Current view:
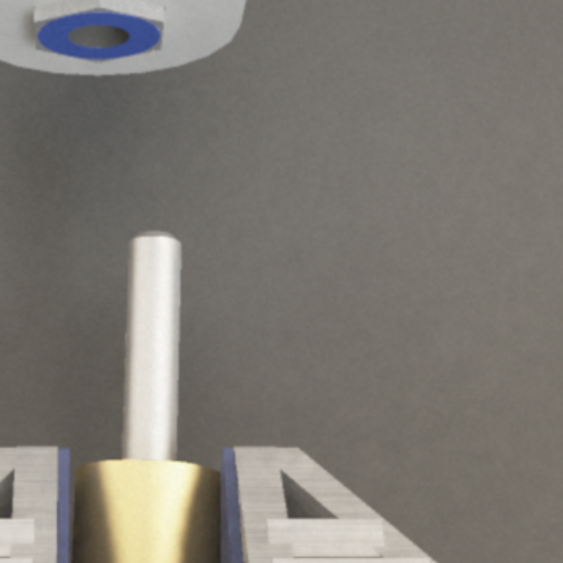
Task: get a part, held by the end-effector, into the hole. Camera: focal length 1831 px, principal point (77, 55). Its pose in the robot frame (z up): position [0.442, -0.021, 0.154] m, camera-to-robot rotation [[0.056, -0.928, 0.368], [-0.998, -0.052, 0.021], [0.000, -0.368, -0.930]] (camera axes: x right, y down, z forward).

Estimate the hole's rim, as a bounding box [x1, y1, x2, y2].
[68, 24, 129, 47]

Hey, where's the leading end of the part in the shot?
(155, 236)

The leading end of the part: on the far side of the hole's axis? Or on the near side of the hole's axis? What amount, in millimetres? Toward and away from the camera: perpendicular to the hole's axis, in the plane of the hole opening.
Far side, 10.2 mm

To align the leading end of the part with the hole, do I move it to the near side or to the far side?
Near side

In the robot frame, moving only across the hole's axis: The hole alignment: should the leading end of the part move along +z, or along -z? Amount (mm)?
+z, 10.1 mm

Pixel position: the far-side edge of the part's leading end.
(155, 241)

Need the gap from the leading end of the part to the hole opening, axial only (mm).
12.6 mm

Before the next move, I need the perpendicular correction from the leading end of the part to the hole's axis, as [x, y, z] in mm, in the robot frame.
[-0.2, 4.4, 10.1]

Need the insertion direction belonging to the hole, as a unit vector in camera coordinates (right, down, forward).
[0.00, -0.93, 0.37]

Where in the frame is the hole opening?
(98, 36)

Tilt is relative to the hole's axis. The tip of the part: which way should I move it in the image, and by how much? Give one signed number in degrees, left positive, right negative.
2°

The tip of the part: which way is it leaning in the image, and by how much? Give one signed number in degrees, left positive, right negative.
-2°

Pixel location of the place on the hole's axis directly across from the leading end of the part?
(99, 197)

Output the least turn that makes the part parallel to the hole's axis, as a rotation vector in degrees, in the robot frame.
[0, 0, 2]

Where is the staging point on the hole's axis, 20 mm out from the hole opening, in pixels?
(100, 298)

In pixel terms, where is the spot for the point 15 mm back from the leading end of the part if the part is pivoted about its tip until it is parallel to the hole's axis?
(158, 431)

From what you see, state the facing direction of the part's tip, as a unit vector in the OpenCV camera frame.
[0.04, -0.93, 0.37]

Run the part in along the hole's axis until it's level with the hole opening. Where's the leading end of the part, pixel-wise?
(152, 84)

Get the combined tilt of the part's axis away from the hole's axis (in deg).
2°
